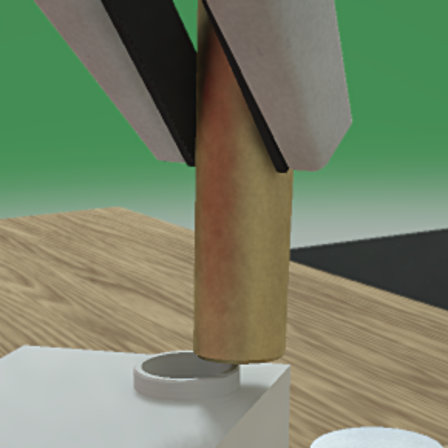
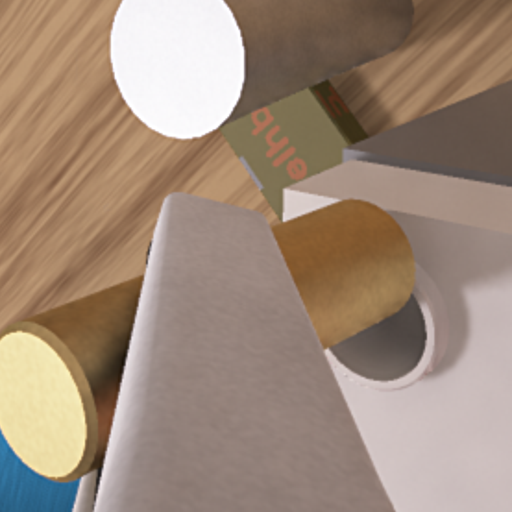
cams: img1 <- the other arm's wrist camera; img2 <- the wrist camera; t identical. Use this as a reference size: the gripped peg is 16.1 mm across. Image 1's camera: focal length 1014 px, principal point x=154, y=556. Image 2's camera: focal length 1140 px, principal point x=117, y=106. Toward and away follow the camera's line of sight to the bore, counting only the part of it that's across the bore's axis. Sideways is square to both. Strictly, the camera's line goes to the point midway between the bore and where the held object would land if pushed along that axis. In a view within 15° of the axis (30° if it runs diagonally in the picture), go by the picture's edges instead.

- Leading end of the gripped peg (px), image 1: x=238, y=356
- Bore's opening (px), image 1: x=186, y=364
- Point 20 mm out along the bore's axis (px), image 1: x=183, y=250
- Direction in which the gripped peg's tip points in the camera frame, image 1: [0.00, 0.93, 0.38]
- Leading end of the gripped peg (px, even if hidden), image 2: x=364, y=257
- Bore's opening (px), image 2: x=369, y=322
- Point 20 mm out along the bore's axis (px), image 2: x=291, y=374
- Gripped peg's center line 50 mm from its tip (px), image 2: x=85, y=381
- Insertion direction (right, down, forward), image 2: [0.64, -0.17, 0.75]
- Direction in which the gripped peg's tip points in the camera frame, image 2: [0.71, -0.16, 0.68]
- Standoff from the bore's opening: 2.3 mm
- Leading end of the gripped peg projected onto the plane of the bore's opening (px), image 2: x=372, y=252
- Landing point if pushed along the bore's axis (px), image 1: x=238, y=368

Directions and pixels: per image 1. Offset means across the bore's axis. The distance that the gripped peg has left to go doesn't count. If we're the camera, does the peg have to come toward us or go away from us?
away from us

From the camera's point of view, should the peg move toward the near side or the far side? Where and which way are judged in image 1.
Toward the far side.

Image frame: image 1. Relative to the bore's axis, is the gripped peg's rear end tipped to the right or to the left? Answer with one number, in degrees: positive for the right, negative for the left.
+2

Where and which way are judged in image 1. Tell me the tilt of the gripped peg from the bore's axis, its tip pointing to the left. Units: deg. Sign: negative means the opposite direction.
+2

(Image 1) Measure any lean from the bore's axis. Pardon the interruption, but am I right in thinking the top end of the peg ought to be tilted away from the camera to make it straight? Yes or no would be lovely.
No

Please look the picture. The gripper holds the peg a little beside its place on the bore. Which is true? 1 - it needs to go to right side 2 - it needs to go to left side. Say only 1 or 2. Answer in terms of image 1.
2

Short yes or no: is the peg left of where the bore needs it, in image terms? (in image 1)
No
